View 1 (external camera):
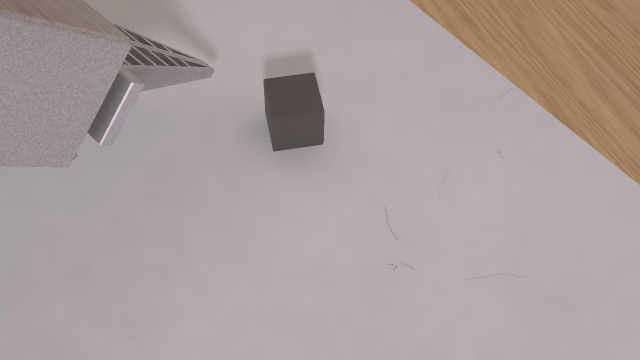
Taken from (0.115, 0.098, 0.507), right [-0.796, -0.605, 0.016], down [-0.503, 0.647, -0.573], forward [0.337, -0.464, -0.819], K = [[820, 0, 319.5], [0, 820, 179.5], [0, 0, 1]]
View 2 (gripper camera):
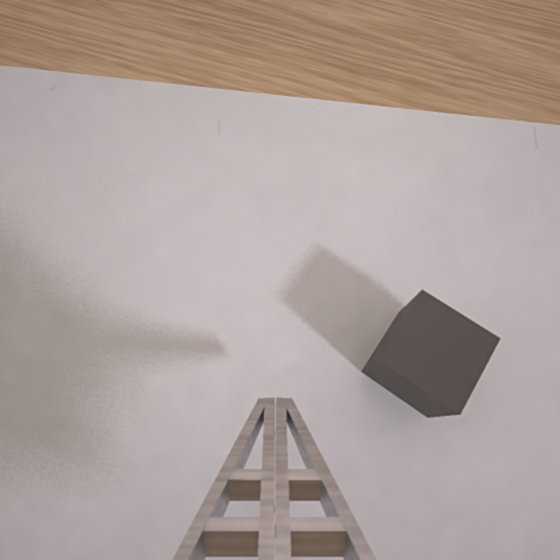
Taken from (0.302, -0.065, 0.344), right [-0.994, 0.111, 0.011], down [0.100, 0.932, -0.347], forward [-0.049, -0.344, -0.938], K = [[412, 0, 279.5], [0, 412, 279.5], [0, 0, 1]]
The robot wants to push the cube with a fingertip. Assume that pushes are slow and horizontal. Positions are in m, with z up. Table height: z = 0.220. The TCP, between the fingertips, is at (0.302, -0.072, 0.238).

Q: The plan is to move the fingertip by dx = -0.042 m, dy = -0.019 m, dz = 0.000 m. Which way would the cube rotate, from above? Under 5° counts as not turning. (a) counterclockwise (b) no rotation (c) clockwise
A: c

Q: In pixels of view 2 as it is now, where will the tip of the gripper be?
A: (423, 314)

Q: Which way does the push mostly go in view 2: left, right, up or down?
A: right

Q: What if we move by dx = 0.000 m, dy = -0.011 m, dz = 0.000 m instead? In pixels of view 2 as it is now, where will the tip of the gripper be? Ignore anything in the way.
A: (270, 358)

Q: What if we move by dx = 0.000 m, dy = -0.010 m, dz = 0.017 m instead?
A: (270, 350)
